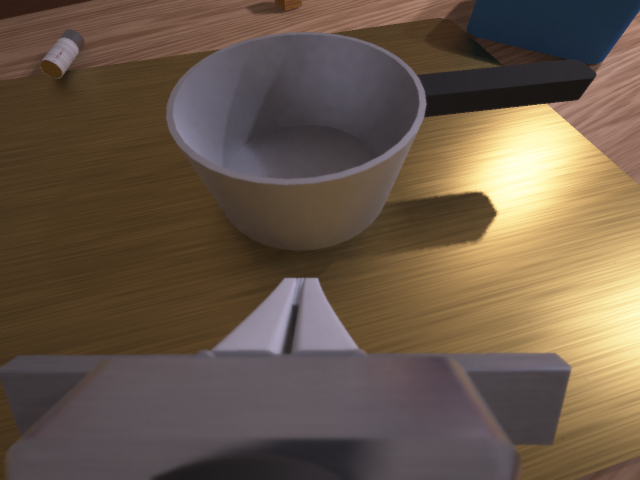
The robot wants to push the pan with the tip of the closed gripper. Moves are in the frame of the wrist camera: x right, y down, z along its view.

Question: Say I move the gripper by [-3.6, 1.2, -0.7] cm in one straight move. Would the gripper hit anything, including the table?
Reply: No.
